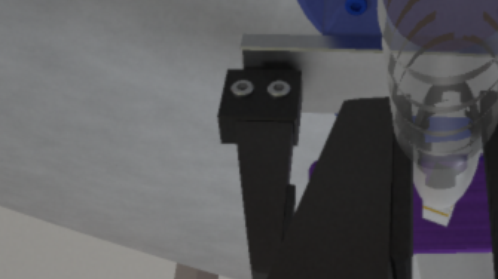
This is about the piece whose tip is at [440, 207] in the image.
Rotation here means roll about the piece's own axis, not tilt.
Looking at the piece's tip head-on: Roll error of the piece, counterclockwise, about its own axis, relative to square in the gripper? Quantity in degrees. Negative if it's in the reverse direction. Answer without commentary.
23
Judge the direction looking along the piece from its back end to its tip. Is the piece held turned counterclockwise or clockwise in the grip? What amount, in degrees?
Clockwise, 23°
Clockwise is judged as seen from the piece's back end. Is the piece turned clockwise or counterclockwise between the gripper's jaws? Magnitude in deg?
Clockwise, 23°
